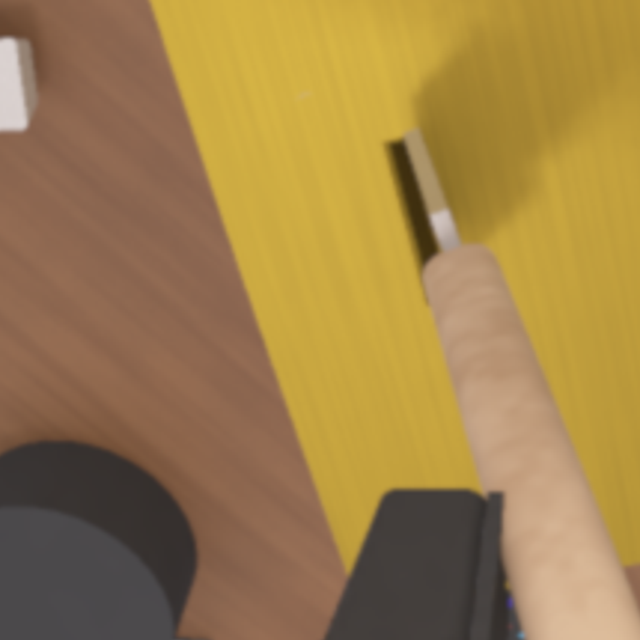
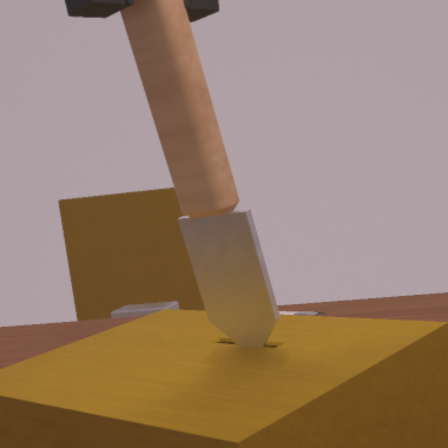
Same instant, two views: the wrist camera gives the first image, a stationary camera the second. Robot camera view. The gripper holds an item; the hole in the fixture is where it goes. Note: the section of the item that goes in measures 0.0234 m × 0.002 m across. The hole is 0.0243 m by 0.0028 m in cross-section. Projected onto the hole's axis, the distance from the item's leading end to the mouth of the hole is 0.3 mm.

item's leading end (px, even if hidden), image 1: (432, 188)
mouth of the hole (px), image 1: (420, 223)
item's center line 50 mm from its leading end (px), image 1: (490, 355)
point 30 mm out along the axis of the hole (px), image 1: (416, 323)
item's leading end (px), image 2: (251, 345)
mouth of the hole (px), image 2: (246, 342)
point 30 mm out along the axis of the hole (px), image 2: (226, 236)
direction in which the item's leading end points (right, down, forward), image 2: [0.25, 0.91, 0.33]
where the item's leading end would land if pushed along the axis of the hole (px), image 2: (251, 346)
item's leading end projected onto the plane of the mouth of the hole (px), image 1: (432, 188)
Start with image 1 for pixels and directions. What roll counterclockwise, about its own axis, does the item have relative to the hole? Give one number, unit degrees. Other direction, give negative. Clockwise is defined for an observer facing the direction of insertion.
5
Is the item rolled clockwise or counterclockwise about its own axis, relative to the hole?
counterclockwise
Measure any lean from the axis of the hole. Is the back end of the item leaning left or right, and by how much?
Right, 7°
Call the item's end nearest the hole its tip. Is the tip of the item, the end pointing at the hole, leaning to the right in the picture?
No
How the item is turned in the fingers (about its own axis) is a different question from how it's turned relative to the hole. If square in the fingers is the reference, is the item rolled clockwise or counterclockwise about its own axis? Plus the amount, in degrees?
counterclockwise, 16 degrees
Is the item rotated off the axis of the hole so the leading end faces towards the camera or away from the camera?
away
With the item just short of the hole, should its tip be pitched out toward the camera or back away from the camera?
Out toward the camera
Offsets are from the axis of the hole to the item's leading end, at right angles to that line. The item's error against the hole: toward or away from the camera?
Toward
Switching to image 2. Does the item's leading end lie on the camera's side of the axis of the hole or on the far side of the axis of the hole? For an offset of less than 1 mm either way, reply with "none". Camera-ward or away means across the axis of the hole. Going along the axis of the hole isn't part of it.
camera's side
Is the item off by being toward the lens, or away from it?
Toward the lens, 5 mm.
